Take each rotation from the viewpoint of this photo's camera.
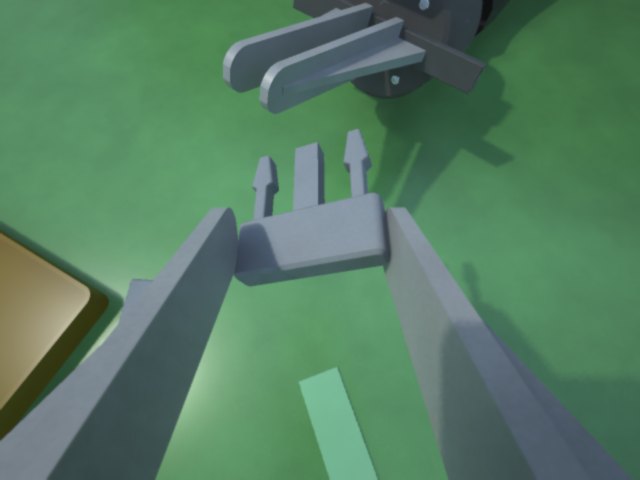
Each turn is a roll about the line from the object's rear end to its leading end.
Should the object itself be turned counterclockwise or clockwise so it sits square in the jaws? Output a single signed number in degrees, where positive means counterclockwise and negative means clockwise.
-22
